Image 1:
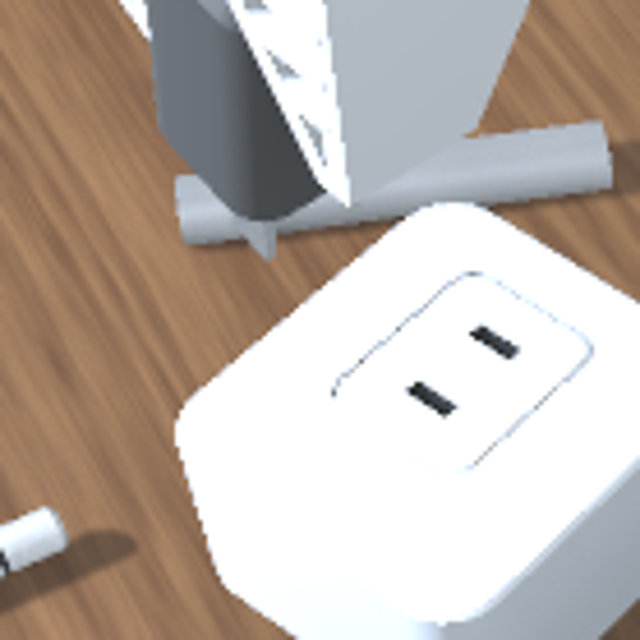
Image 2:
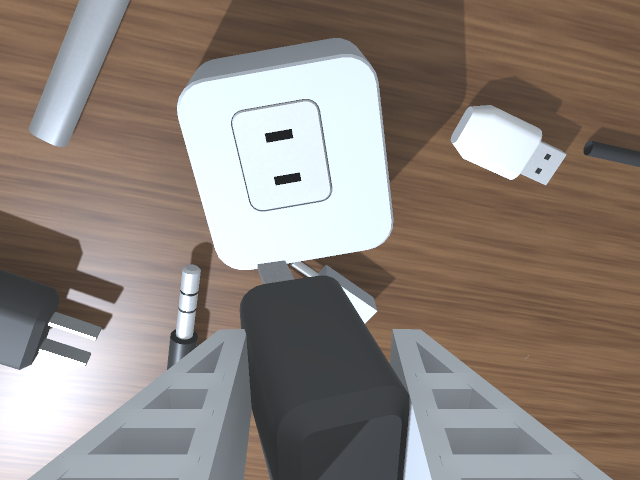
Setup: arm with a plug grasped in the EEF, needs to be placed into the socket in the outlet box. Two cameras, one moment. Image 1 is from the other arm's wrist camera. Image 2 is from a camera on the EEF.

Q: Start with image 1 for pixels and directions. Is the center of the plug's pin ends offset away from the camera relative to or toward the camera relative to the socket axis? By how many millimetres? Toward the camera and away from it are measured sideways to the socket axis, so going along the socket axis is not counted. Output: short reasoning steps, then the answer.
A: Image 1: tip at (298, 215), socket at (463, 370)
Image 2: tip at (272, 288), socket at (283, 157)
Let g be the gap along the axis, d the offset away from image 1's camera, and s the offset to the right in image 1
s ≈ -16.8 mm
In image 1 it looks 20.6 mm out along the axis: 0.65 g + 0.76 d + 0.03 s = 20.6
In image 2 it looks -3.2 mm across the axis (right is positive): -0.87 d + 0.5 s = -3.2
Solving: g = 39.5 mm, d = -6.0 mm
So: Toward, 6.0 mm

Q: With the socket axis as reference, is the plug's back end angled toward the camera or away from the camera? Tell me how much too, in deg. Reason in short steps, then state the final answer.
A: If it were straight, the plug would be seen about 44° from end-on
It's seen about 34° from end-on
Its back end leans 44 - 34 = 10° toward the camera, so its tip points away from the camera
So: Toward, 10°

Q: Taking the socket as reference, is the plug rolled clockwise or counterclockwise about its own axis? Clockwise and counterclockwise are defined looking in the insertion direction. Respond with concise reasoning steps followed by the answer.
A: Across its tip, its midline runs from (250, 244) to (346, 186)
Matched to the socket, that would run from (256, 250) to (340, 180)
So it's rolled about 9° clockwise
So: Clockwise

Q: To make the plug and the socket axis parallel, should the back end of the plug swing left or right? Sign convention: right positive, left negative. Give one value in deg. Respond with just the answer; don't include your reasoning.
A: -7

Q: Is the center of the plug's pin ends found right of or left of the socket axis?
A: Left
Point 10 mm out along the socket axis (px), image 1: (456, 321)
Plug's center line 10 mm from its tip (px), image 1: (298, 166)
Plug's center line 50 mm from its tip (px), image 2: (341, 454)
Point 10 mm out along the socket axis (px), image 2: (283, 170)
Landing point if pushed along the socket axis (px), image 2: (273, 215)
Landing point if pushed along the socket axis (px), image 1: (344, 424)

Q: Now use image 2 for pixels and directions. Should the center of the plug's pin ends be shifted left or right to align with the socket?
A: Right

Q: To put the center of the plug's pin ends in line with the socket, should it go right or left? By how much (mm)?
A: Right, 2.7 mm
